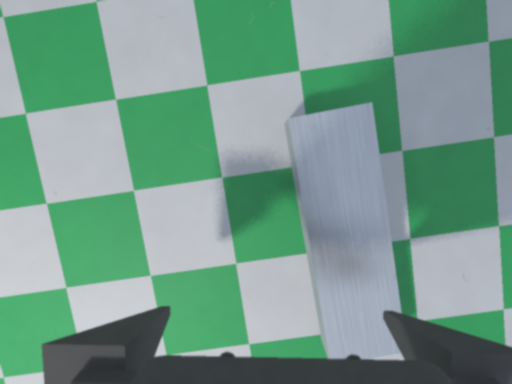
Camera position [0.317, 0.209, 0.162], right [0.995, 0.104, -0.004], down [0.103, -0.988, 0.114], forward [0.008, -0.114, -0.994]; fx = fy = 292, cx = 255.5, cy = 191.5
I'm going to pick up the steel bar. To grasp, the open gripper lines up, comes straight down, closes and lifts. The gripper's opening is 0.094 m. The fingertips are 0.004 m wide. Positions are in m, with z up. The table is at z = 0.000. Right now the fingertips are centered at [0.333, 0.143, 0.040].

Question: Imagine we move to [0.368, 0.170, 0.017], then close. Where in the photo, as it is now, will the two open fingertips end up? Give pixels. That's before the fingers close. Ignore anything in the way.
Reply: [256, 243] and [440, 246]

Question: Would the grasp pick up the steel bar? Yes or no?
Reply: Yes

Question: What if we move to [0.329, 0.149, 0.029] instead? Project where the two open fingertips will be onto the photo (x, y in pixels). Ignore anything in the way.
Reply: [169, 285] and [366, 289]

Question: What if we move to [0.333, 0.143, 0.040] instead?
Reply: [170, 310] and [383, 314]
